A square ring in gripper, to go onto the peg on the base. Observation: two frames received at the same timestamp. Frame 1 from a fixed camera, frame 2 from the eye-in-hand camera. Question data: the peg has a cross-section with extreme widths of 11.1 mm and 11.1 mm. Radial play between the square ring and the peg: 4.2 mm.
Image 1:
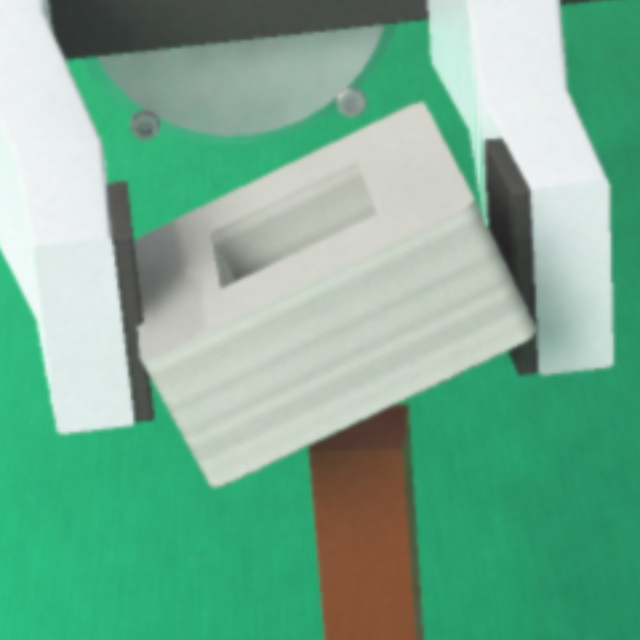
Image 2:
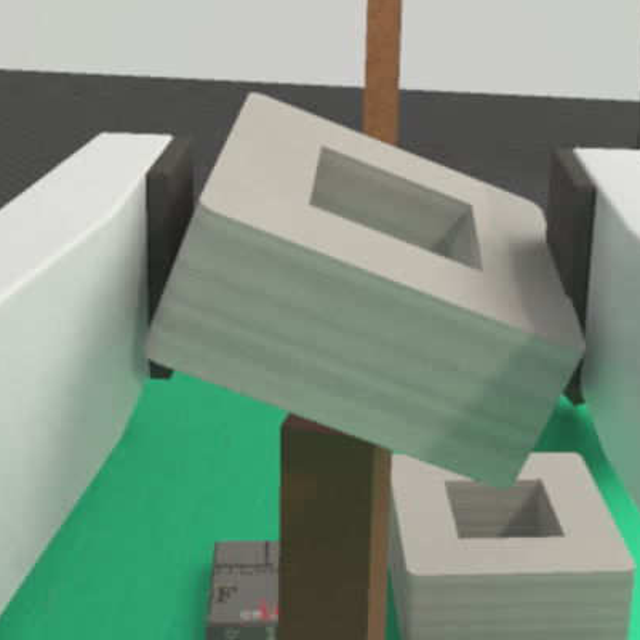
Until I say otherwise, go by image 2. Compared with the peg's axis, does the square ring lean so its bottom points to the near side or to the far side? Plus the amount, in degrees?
far side, 5 deg
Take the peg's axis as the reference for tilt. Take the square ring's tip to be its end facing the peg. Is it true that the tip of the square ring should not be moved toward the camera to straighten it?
No
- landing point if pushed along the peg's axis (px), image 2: [337, 414]
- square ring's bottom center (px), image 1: [353, 346]
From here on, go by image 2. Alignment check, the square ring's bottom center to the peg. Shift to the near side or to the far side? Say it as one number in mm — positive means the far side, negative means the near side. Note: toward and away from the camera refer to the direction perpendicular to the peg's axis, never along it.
1
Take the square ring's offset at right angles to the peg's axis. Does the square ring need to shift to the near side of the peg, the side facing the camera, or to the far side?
far
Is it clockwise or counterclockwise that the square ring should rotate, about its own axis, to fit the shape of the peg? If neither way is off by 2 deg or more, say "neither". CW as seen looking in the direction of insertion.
clockwise
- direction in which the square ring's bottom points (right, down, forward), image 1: [0.43, 0.84, 0.33]
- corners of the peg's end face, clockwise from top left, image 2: [307, 384], [394, 395], [374, 439], [280, 425]
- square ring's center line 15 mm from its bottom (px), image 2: [389, 221]
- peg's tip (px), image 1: [359, 427]
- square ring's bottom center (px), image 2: [339, 333]
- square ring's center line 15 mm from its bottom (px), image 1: [299, 239]
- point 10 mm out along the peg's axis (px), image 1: [353, 351]
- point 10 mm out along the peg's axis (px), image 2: [341, 332]
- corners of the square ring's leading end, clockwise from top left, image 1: [192, 355], [479, 218], [540, 336], [211, 493]
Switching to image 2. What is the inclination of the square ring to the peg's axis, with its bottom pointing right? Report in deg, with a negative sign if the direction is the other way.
-20
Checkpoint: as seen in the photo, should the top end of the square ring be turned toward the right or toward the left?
left
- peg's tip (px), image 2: [339, 410]
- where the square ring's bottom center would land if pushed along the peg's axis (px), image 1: [359, 423]
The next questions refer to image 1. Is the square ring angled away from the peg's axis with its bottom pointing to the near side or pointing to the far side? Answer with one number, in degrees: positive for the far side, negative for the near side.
-2
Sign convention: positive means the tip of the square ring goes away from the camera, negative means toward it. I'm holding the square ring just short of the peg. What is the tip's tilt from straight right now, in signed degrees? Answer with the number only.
-2
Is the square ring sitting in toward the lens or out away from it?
out
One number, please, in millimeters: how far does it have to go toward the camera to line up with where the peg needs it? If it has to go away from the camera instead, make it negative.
+1 mm
